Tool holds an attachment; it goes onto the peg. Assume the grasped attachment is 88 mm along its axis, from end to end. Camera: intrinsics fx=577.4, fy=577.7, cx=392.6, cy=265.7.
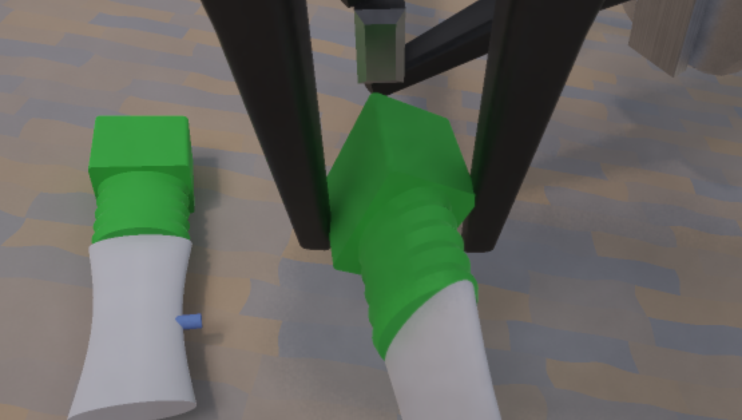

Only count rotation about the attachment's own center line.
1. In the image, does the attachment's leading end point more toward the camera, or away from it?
Away
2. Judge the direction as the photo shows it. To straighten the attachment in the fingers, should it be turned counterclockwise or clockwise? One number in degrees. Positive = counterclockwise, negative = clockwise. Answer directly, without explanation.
+27
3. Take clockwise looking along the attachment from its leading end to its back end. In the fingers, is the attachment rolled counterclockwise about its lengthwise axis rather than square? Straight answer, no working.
Yes
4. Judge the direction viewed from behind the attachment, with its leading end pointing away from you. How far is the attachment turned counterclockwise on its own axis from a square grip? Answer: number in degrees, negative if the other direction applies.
-27
